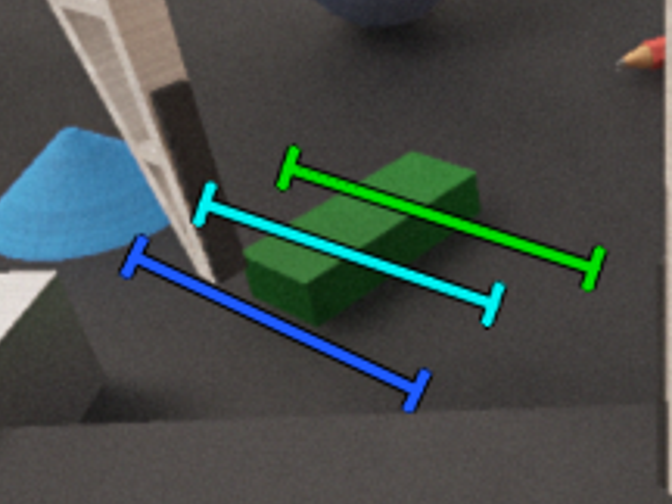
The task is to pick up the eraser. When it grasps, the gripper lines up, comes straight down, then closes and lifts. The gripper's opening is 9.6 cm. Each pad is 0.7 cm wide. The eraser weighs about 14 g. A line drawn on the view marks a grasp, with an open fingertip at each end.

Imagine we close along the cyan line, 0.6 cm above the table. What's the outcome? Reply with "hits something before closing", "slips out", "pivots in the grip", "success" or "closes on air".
success
